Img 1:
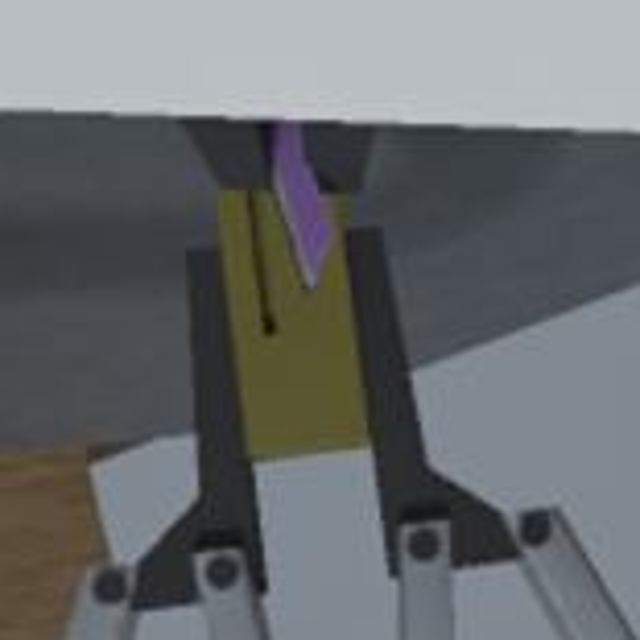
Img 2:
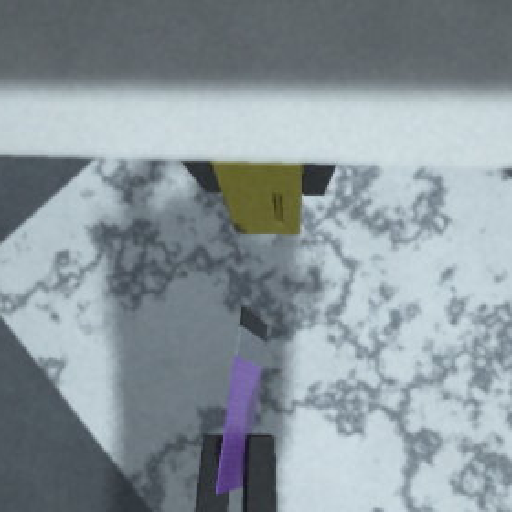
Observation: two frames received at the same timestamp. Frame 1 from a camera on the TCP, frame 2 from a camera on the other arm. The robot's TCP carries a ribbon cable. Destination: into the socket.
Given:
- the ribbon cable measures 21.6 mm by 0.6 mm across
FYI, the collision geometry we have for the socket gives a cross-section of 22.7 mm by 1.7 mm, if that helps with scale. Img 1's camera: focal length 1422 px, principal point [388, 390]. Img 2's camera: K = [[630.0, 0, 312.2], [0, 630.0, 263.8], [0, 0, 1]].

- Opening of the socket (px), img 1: [260, 252]
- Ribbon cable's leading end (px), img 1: [280, 207]
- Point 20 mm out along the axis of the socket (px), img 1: [248, 220]
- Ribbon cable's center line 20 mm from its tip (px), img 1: [288, 168]
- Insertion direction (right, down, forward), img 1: [-0.02, 0.10, 0.99]
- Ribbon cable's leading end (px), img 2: [255, 316]
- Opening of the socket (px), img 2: [278, 209]
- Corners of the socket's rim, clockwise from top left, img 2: [272, 193], [280, 193], [282, 223], [276, 223]
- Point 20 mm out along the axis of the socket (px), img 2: [275, 296]
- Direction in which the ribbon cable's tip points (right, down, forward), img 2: [0.11, -0.96, 0.25]
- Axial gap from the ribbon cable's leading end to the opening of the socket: 24.4 mm
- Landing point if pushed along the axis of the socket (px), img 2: [259, 209]
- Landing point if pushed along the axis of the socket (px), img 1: [290, 247]
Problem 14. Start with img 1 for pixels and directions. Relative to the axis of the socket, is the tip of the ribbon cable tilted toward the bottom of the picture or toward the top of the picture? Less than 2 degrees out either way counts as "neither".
neither
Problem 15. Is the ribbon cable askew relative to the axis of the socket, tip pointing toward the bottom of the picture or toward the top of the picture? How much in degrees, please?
Up, 1 degree
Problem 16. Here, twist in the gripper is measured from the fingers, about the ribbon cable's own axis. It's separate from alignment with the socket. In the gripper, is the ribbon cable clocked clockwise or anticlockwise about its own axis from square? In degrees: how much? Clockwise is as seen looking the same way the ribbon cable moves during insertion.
Anticlockwise, 20 degrees
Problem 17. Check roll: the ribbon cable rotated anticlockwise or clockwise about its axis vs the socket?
Anticlockwise
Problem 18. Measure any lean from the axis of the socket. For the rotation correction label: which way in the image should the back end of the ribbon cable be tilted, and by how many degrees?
Left, 6°
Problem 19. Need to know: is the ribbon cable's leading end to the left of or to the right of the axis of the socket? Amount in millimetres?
Right, 4.1 mm
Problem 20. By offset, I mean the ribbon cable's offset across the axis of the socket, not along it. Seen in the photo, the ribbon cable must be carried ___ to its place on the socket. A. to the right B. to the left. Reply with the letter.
B
